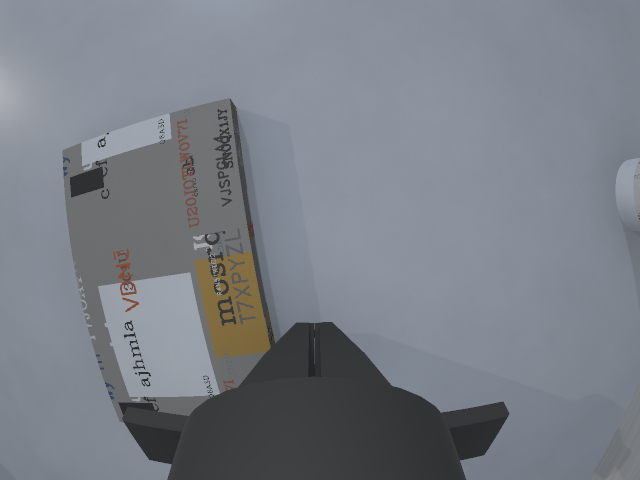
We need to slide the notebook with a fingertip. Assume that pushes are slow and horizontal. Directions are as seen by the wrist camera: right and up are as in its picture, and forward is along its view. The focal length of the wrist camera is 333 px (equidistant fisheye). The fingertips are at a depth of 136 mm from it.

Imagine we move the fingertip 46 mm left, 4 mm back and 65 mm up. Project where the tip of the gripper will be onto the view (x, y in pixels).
(204, 177)

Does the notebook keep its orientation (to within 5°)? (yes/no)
no

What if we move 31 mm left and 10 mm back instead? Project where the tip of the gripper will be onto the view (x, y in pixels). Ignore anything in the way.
(237, 338)

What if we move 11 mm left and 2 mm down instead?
(288, 337)

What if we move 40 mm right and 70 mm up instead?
(408, 168)

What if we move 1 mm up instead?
(314, 331)
